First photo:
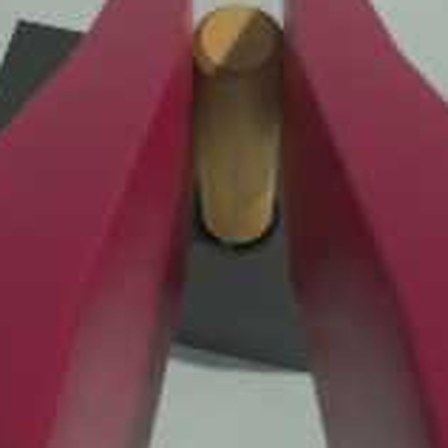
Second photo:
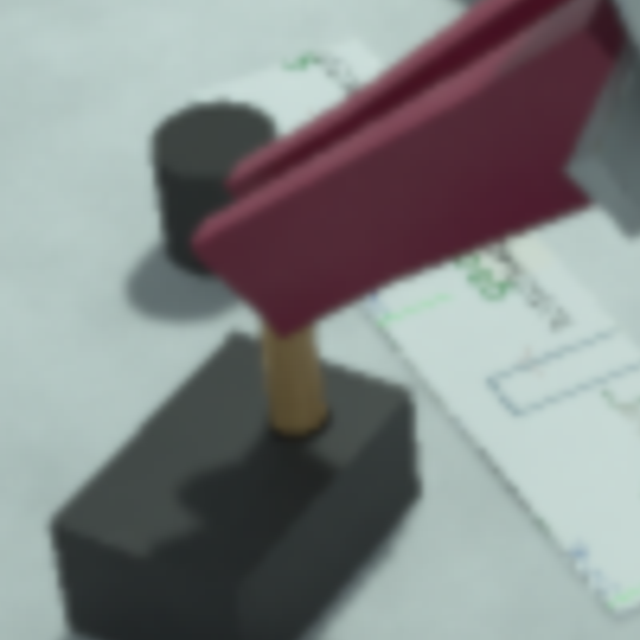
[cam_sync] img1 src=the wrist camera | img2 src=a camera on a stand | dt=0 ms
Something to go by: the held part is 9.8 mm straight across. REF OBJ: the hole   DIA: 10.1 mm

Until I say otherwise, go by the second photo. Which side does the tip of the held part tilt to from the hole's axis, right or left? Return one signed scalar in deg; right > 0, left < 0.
0
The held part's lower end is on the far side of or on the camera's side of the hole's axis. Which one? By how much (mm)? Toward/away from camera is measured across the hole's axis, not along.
0.0 mm
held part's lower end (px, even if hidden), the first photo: (237, 213)
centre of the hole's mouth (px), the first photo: (237, 214)
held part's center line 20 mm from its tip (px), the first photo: (237, 152)
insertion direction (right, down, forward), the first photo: [0.00, 0.49, 0.87]
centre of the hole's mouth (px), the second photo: (299, 419)
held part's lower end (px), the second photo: (298, 418)
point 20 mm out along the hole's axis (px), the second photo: (289, 333)
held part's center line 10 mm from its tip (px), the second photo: (293, 376)
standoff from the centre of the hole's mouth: 0.2 mm
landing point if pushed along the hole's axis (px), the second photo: (298, 419)
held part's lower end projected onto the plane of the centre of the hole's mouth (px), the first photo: (237, 213)
